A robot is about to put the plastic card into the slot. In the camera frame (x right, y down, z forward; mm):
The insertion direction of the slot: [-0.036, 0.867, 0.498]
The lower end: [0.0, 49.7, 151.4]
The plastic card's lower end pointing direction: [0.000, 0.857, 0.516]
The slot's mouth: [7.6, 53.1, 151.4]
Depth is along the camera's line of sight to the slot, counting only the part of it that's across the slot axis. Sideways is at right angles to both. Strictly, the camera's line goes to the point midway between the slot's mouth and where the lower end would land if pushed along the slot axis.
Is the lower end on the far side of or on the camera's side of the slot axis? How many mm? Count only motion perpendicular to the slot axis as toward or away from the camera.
Far side, 1.1 mm

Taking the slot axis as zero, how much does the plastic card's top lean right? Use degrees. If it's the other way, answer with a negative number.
-2

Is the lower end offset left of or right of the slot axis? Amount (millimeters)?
Left, 7.8 mm

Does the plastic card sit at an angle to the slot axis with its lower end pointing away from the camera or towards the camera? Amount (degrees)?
Away, 1°
